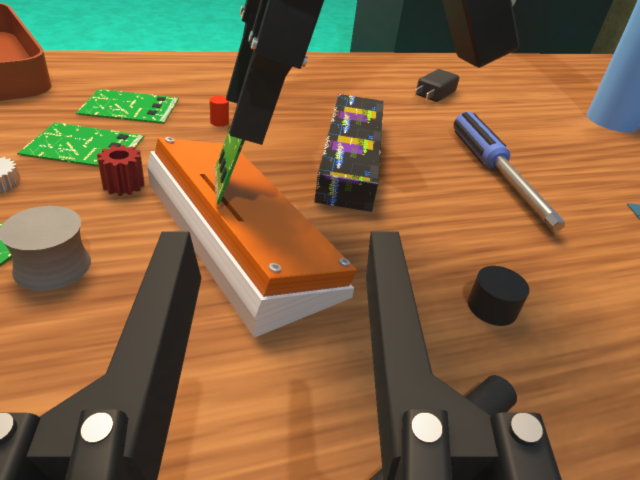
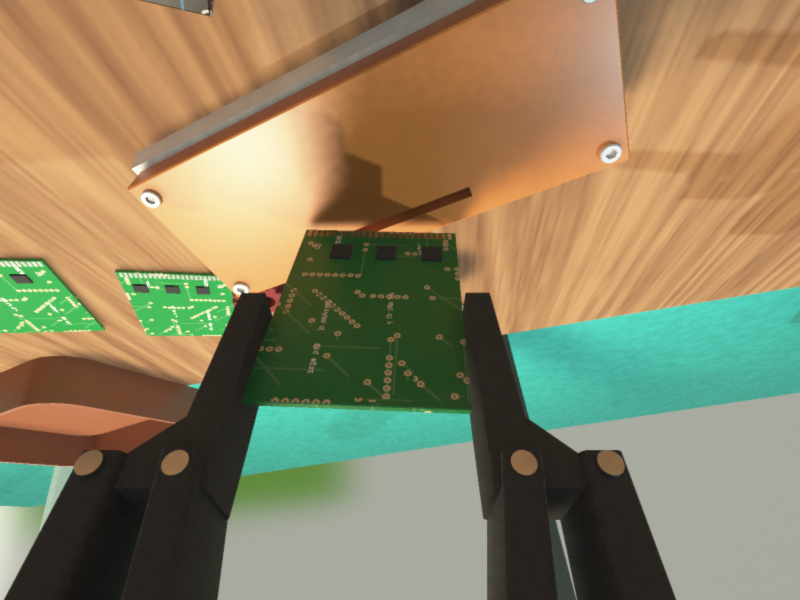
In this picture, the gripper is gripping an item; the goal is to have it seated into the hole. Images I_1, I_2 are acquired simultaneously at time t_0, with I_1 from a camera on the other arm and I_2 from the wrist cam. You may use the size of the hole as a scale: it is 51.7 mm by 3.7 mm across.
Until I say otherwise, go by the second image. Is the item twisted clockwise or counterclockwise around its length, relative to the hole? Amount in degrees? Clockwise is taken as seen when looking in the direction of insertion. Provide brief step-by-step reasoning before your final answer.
Across its leading end, its midline runs from x=308, y=231 to x=453, y=235
Matched to the hole, that would run from x=318, y=255 to x=449, y=207
So it's rolled about 24° clockwise
=> 24° clockwise
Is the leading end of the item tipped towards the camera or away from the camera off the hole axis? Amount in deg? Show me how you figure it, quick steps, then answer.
Leading end at x=380, y=233
50 mm back along its center line: x=364, y=341
If it were straight, that would be at x=374, y=353
The difference has a component of 10.8 px towards the camera
At about 2.45 px/mm, that's 10.8 / 2.45 = 4.4 mm
Its rear end leans asin(4.4 / 50) = 5° that way, so its leading end points away from the camera
=> 5° away
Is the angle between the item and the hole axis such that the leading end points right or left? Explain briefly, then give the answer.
Leading end at x=380, y=233
50 mm back along its center line: x=364, y=341
If it were straight, that would be at x=374, y=353
The difference has a component of 9.7 px left
At about 3.98 px/mm, that's 9.7 / 3.98 = 2.4 mm
Its rear end leans asin(2.4 / 50) = 3° that way, so its leading end points right
=> Right
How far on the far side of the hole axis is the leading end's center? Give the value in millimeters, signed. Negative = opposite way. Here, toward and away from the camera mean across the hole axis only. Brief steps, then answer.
The second image: leading end at x=380, y=233, hole at x=396, y=219
The first image: leading end at x=216, y=185, hole at x=220, y=196
Let g be the gap along the axis, d the offset away from the second image's camera, and s the offset to the right in the second image
s ≈ -5.3 mm
In the second image it looks 4.6 mm out along the axis: 0.58 g + 0.81 d + 0.02 s = 4.6
In the first image it looks 5.2 mm out along the axis: 0.9 g - 0.04 d - 0.43 s = 5.2
Solving: g = 3.4 mm, d = 3.4 mm
=> 3.4
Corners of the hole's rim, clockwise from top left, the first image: x=198, y=173, x=204, y=174, x=244, y=221, x=238, y=221
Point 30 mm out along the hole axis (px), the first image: x=235, y=147
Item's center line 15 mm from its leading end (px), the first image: x=225, y=161
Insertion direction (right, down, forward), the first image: [-0.34, 0.83, 0.45]
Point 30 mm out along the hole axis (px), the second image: x=396, y=280
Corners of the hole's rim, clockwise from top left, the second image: x=327, y=240, x=469, y=186, x=472, y=195, x=332, y=248
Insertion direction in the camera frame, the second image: [0.00, -0.72, 0.70]
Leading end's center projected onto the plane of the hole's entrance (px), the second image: x=380, y=226
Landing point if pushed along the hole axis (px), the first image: x=214, y=190
